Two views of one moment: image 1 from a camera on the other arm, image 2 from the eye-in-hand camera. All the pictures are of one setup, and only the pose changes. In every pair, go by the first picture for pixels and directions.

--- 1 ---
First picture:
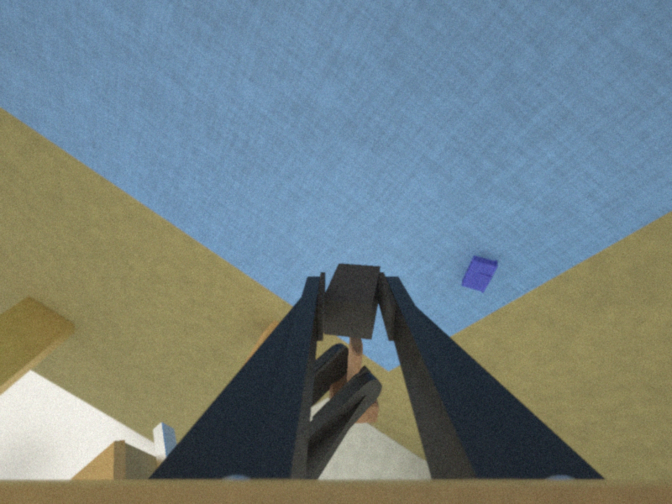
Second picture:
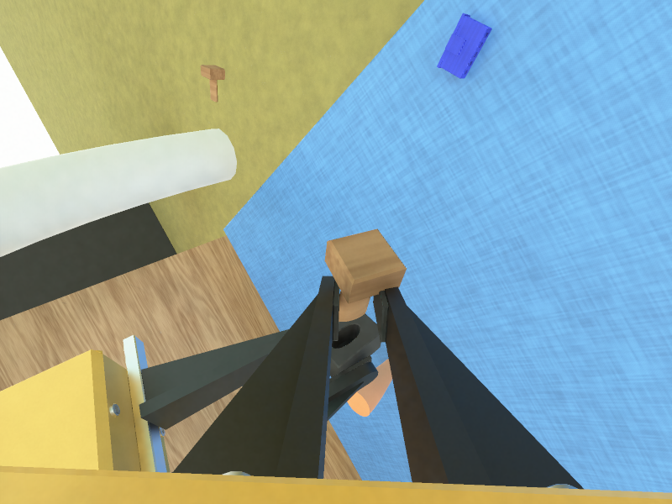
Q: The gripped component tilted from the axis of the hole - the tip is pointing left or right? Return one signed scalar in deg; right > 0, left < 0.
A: +4
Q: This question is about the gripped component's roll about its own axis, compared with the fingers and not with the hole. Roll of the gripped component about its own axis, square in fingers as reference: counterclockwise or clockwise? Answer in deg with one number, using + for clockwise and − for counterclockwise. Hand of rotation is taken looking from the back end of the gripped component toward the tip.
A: -26
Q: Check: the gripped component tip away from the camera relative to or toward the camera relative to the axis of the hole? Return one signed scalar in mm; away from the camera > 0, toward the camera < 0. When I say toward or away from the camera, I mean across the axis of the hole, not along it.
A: +1.9
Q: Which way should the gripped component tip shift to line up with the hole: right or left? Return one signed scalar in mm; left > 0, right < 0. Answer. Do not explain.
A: +0.5
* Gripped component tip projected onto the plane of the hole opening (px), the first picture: (356, 314)
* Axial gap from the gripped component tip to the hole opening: 14.3 mm

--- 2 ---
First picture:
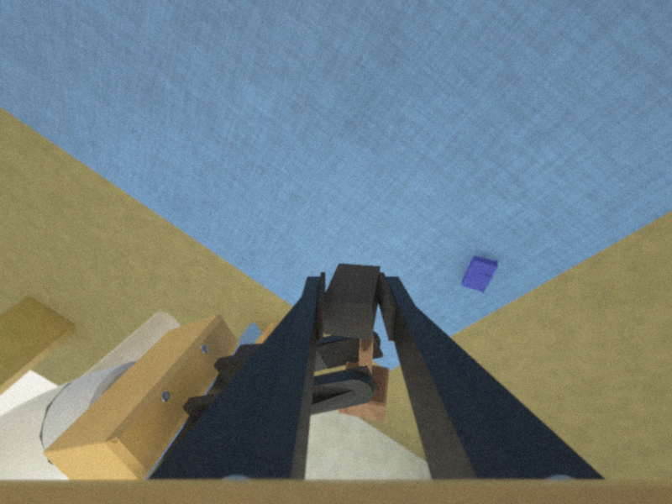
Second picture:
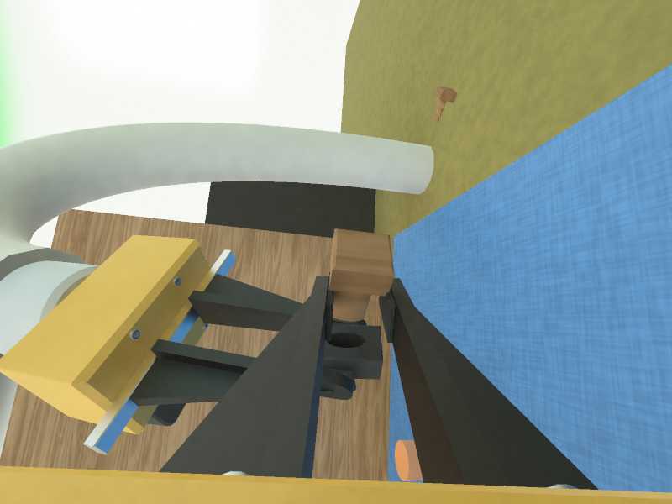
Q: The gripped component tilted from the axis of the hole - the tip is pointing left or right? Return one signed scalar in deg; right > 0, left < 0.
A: +1
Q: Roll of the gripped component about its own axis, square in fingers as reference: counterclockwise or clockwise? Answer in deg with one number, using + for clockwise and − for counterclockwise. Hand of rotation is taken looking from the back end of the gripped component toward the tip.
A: 0
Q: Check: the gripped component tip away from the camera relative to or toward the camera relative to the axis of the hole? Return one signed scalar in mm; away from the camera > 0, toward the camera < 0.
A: -0.6
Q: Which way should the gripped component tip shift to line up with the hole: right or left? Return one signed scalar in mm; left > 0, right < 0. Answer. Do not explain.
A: +4.8
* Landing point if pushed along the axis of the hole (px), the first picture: (366, 318)
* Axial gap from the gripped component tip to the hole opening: 10.1 mm

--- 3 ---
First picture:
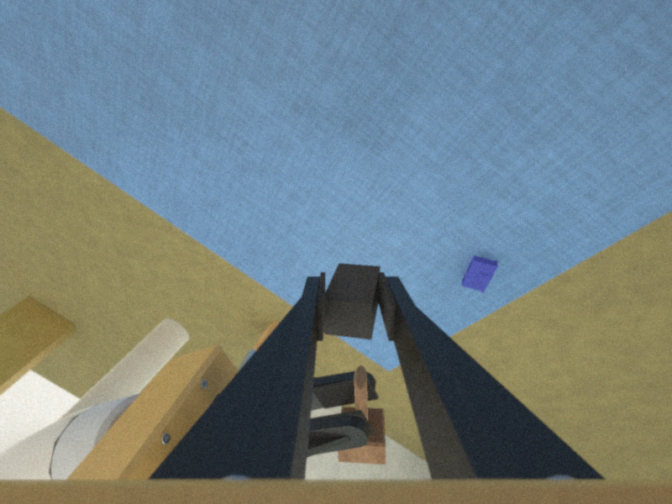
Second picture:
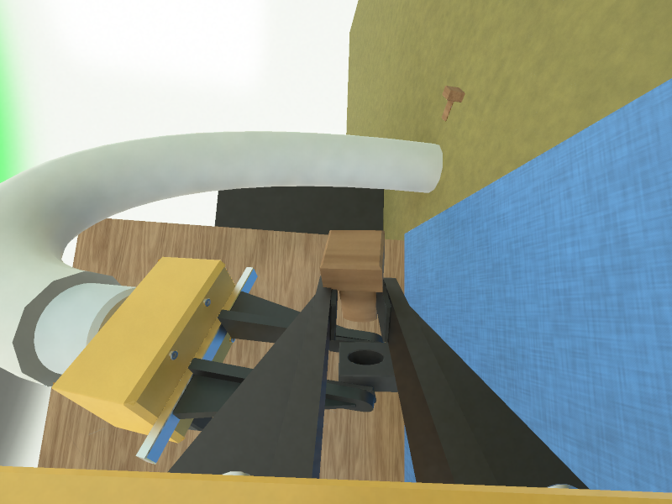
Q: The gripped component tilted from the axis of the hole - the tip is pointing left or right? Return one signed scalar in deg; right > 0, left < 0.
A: -1
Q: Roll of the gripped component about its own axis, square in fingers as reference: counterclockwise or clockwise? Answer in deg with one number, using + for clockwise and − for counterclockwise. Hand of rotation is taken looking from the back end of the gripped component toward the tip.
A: +7
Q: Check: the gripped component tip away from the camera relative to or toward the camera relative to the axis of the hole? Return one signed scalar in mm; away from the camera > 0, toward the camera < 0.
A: -3.6
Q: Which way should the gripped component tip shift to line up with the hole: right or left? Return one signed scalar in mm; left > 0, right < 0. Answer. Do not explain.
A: +2.2
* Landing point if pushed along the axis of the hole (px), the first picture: (360, 323)
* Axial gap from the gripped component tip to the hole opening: 27.8 mm
